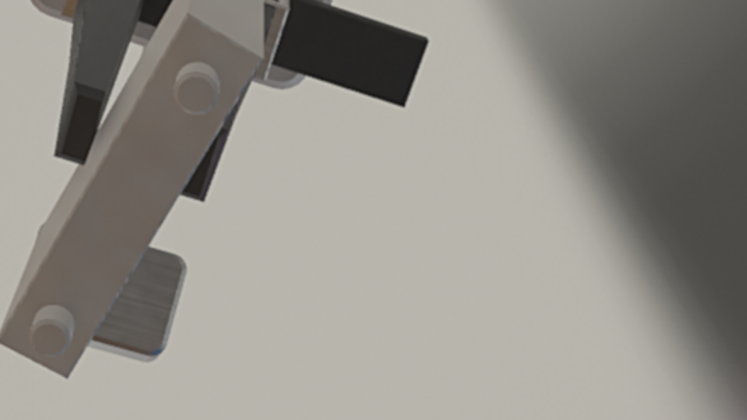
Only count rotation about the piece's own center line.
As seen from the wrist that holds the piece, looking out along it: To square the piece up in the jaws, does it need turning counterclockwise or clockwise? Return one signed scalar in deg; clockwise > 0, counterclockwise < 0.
+13
